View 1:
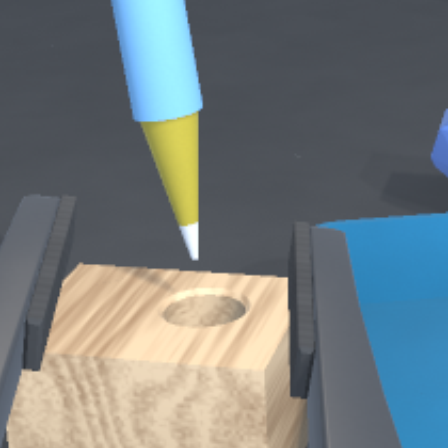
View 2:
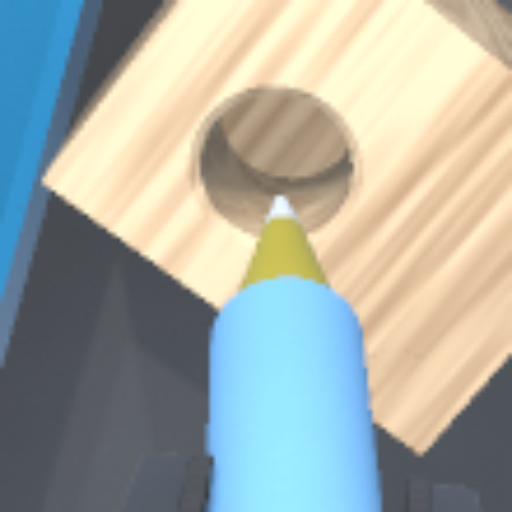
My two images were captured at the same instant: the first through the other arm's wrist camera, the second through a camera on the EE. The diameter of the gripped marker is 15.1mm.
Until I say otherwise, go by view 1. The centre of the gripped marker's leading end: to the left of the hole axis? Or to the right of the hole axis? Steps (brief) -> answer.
Leading end at (195, 258), hole at (204, 306)
Gap along the axis ≈ 12.0 mm
Pushed straight in, it lands at (198, 308)
Its miss has a component of 6.1 px to the left
Scale that way ≈ 4.5 px/mm
Offset = 6.1 / 4.5 = 1.4 mm
=> left
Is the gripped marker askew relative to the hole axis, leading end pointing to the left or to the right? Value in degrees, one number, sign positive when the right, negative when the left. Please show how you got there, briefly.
Leading end at (195, 258)
50 mm back along its center line: (154, 37)
If it were straight, that would be at (182, 38)
The difference has a component of 27.6 px to the left
At about 4.75 px/mm, that's 27.6 / 4.75 = 5.8 mm
Its back end leans asin(5.8 / 50) = 7° that way, so its leading end points to the right
=> 7
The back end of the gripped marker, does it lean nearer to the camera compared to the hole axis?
no
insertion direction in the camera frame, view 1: [0.03, 0.96, 0.29]
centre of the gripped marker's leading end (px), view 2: (281, 201)
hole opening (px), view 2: (275, 170)
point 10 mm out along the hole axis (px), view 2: (269, 196)
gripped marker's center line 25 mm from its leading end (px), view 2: (285, 304)
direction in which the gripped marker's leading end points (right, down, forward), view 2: [-0.10, -0.48, 0.87]
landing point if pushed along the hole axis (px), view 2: (287, 170)
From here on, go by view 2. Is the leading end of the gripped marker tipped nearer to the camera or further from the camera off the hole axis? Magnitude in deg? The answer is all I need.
6° nearer
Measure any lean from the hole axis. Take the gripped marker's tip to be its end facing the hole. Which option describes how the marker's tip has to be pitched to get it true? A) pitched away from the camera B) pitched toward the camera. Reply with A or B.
A
